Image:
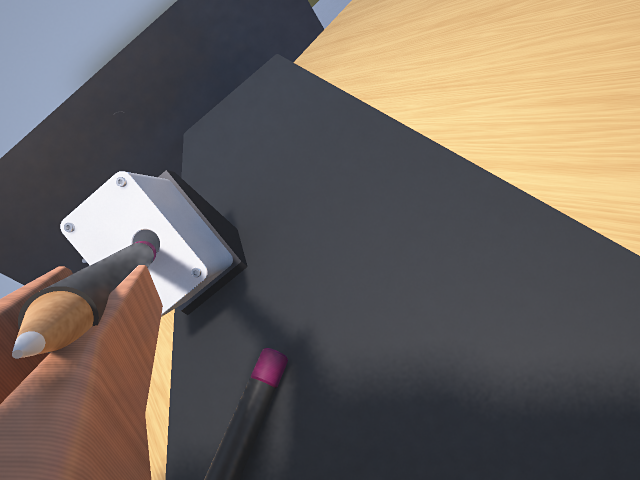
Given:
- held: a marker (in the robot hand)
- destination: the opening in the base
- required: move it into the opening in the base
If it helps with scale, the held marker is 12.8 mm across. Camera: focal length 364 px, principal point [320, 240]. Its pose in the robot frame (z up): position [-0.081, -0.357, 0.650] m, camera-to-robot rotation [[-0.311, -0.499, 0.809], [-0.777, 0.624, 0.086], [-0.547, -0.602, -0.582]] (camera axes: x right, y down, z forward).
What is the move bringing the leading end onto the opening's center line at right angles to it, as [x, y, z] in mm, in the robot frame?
[2.0, -2.8, 3.0]
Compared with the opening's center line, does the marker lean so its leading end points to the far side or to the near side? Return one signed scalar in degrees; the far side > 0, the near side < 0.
22
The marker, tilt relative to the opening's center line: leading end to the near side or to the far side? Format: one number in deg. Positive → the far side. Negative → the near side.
22
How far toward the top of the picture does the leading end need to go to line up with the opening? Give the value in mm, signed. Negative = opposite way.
4.5
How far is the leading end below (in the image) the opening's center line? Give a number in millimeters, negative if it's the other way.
4.5
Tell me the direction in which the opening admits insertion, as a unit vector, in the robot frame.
[0.83, 0.00, -0.55]
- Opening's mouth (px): [145, 243]
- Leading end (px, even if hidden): [142, 253]
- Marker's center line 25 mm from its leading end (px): [135, 258]
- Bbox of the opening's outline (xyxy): [132, 229, 159, 257]
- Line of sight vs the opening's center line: 28°
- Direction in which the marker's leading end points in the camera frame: [-0.33, -0.07, 0.94]
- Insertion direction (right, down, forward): [0.04, -0.08, 1.00]
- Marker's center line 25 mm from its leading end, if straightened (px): [113, 259]
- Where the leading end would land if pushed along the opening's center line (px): [146, 252]
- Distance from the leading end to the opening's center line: 4.6 mm
